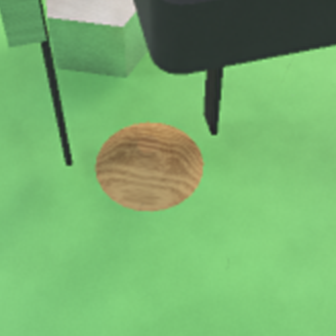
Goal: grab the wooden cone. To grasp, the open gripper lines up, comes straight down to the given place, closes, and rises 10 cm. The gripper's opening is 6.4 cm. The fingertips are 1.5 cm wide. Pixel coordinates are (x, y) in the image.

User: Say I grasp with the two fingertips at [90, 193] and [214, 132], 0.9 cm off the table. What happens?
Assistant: It slips out of the fingers as they lift.
